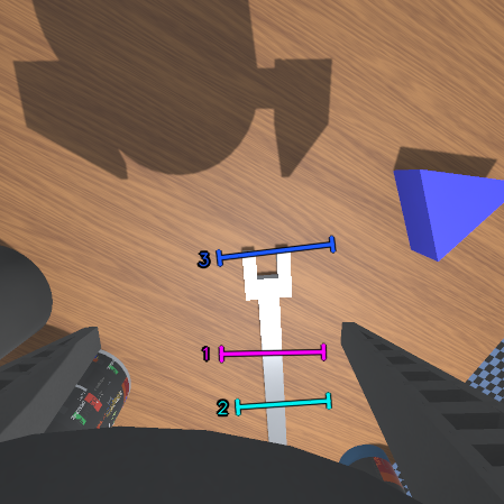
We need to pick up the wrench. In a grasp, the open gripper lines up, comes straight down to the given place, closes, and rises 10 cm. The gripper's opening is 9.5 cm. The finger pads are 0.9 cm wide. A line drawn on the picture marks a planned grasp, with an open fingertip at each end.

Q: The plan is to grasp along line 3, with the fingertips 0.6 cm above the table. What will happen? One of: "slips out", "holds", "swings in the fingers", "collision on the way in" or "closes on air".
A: swings in the fingers
